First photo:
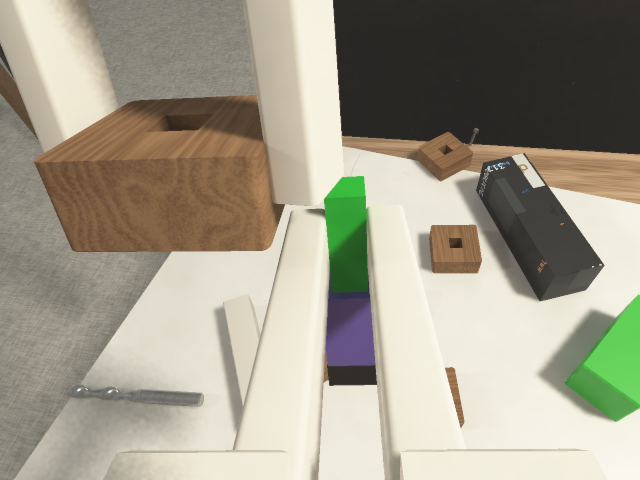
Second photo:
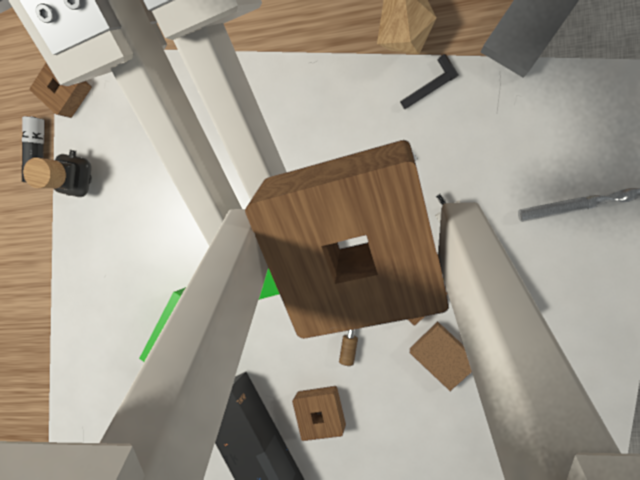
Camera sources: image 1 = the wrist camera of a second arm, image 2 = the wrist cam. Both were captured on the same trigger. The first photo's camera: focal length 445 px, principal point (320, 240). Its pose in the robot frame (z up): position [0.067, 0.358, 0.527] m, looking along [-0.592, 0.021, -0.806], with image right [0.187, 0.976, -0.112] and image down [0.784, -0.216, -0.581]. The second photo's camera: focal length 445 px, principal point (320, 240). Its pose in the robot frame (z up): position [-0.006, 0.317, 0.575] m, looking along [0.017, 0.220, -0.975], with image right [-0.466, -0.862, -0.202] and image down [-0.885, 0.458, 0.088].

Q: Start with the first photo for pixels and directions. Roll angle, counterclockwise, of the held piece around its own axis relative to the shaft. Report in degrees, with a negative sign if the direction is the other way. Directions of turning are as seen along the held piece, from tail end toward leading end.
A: -3

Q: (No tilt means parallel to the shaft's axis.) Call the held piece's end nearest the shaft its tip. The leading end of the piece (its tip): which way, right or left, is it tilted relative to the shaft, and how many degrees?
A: Left, 2°

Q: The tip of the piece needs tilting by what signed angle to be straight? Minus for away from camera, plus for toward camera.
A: -4°

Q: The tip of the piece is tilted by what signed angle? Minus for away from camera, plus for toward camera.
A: +4°

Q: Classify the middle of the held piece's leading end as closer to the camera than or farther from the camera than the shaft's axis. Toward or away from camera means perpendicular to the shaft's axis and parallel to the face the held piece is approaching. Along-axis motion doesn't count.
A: closer

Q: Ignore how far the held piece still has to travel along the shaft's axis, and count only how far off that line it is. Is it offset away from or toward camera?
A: Toward

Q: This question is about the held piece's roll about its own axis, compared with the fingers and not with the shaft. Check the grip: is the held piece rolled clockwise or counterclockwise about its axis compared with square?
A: counterclockwise

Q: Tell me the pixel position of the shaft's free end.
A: (344, 186)

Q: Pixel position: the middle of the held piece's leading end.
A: (199, 203)

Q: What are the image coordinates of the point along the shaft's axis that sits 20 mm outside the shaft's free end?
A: (340, 107)

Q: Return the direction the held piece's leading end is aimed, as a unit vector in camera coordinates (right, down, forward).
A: [0.07, 0.85, 0.53]

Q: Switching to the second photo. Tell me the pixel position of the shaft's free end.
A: (264, 283)

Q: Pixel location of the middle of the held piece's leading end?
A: (353, 227)

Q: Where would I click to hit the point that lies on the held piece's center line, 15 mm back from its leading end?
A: (350, 253)

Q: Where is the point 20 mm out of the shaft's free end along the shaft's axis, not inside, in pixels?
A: (246, 318)

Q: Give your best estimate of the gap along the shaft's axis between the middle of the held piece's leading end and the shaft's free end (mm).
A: 3.8 mm

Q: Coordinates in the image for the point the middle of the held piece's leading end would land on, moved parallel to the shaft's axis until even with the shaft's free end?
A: (354, 222)

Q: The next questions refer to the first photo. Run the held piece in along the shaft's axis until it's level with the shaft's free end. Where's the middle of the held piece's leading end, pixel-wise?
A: (203, 217)

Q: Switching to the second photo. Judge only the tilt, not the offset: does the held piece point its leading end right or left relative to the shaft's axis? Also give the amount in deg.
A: left, 2°

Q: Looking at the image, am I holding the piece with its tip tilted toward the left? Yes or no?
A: Yes
